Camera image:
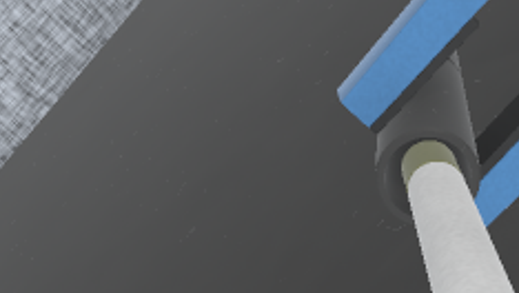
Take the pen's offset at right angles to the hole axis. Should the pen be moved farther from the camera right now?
Yes
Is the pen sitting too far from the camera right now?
No
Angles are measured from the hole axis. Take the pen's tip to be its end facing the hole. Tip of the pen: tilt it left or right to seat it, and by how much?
Right by 4°
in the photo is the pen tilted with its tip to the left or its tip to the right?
left
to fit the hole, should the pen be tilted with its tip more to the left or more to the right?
right
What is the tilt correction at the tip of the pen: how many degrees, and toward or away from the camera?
4° toward the camera
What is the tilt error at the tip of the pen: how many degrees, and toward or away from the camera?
4° away from the camera
